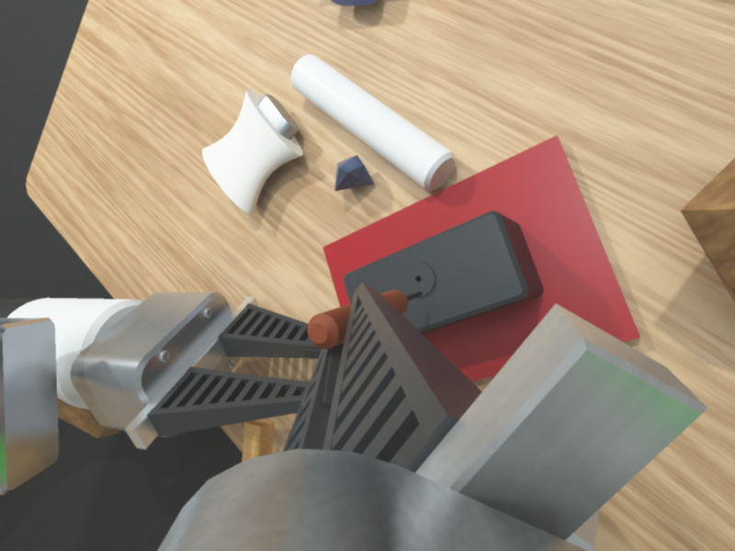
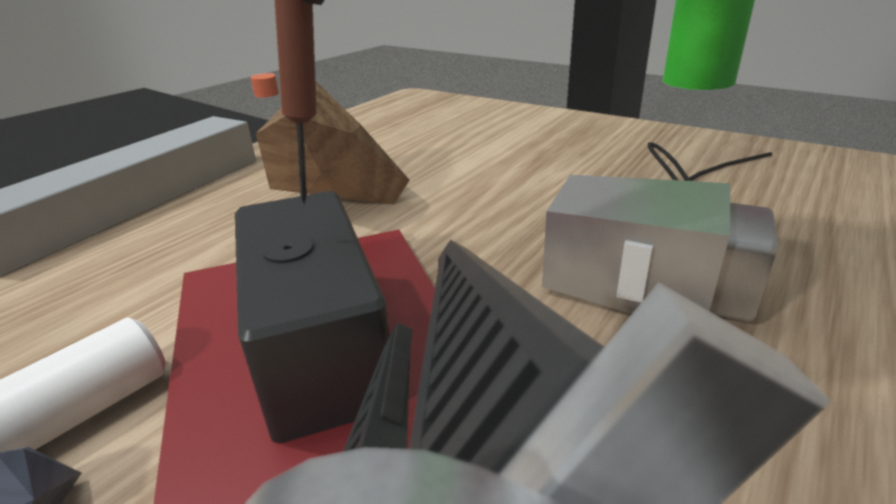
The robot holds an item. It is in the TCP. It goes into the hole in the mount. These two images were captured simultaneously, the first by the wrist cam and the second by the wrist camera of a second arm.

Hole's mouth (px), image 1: (418, 279)
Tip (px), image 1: (422, 292)
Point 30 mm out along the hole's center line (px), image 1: (384, 278)
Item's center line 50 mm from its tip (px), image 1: (363, 315)
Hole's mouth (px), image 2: (287, 247)
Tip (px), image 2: (304, 204)
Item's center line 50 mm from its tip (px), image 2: (294, 17)
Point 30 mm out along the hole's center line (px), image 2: (265, 148)
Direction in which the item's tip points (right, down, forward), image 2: [-0.08, 0.88, 0.47]
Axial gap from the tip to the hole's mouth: 10.4 mm
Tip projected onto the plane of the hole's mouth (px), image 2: (310, 235)
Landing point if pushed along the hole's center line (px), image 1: (432, 292)
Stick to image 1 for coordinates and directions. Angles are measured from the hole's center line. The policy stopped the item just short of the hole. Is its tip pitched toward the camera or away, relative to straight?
Its tip is pitched away from the camera.
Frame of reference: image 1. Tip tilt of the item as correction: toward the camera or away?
As correction, the tip should be tilted 3° toward the camera.
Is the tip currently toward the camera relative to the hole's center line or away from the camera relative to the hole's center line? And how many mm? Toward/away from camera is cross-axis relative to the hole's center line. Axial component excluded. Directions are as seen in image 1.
Toward, 6.3 mm
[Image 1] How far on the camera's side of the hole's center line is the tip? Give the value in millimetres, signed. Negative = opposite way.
6.3
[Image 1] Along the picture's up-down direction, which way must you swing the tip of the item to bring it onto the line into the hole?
Downward
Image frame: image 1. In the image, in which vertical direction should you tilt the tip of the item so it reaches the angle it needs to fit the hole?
Down
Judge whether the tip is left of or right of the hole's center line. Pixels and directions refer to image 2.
Right
